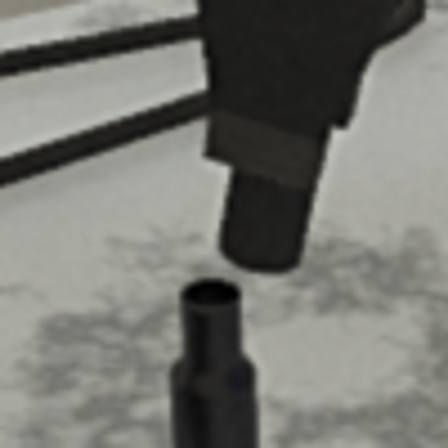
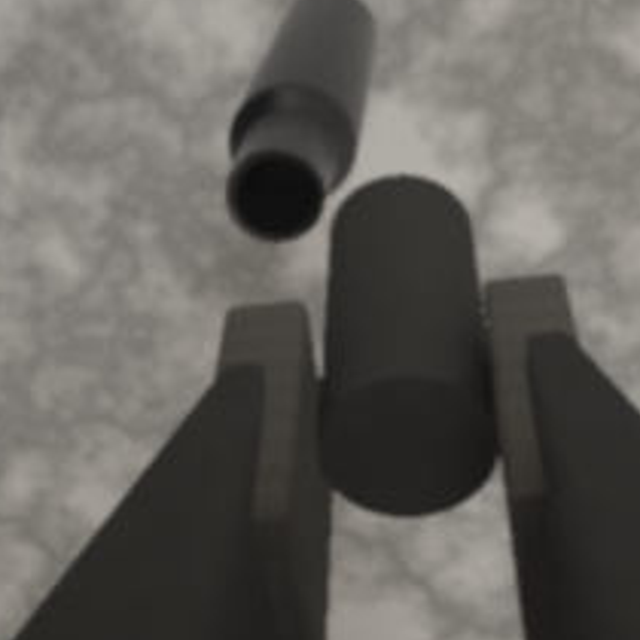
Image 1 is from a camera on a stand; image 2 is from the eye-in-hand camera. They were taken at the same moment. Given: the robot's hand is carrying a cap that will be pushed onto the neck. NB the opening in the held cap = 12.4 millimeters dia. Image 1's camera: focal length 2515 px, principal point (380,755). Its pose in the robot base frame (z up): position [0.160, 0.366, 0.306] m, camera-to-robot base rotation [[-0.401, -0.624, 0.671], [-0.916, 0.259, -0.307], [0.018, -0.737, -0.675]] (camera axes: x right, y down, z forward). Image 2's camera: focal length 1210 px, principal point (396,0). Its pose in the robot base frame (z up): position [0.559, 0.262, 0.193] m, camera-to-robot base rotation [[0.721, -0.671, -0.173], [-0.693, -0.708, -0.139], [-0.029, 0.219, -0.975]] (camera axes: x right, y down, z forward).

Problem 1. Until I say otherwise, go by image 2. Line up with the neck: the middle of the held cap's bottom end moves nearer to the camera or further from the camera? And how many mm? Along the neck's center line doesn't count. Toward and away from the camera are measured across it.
nearer, 0.9 mm
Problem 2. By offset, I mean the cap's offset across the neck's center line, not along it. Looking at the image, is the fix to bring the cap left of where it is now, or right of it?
The fix is to bring it left.
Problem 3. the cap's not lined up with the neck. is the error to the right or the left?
to the right
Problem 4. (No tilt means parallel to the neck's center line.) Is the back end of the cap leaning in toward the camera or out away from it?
away
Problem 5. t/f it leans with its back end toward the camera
false
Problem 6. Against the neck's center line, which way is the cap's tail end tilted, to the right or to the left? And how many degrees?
right, 5 degrees
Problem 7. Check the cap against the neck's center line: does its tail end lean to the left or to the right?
right
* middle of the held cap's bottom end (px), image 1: (259,251)
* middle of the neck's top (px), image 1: (210,293)
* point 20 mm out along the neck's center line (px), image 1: (207,190)
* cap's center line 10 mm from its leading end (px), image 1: (269,202)
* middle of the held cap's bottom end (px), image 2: (401,234)
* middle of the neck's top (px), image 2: (275,196)
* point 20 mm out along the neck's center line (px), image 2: (247,279)
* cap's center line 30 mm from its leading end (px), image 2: (408,437)
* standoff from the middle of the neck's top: 1.5 mm
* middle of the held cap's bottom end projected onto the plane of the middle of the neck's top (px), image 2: (401,228)
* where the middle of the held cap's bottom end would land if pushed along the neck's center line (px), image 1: (259,258)
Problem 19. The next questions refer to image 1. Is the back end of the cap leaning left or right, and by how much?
Right, 11°
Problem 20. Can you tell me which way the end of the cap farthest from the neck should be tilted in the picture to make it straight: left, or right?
Left
